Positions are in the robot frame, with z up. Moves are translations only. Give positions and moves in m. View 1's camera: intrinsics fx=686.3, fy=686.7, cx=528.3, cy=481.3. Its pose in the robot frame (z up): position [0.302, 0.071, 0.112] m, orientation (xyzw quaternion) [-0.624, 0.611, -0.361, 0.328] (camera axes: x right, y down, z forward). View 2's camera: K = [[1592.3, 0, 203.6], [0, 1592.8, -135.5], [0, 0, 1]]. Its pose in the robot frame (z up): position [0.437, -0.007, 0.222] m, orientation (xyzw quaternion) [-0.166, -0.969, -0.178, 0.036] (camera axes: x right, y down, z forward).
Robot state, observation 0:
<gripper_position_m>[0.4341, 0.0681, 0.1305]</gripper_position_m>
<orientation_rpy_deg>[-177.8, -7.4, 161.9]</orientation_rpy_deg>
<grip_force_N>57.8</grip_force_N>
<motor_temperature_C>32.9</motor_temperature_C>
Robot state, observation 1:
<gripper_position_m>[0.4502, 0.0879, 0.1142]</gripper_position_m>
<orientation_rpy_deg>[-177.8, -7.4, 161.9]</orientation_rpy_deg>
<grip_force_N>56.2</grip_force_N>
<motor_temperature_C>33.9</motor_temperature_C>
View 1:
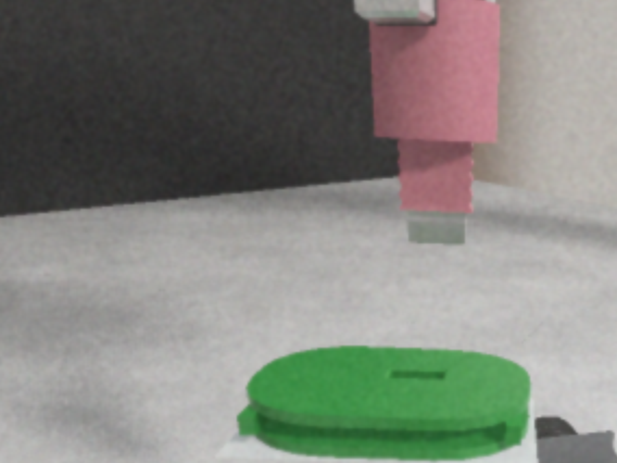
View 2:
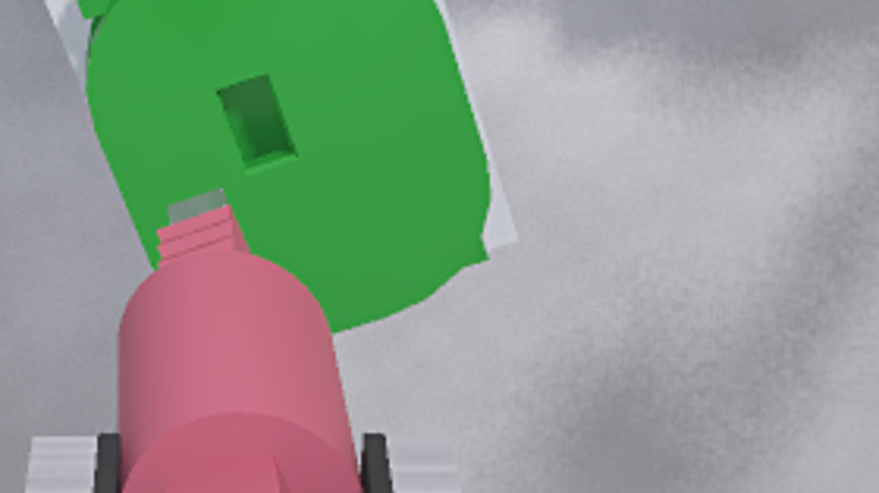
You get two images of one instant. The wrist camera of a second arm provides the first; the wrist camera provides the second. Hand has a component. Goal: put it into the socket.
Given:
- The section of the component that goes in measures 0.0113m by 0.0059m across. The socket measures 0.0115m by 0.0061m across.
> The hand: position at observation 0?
[0.4341, 0.0681, 0.1305]

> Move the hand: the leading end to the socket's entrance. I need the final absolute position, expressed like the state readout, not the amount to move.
[0.4425, 0.0921, 0.0885]
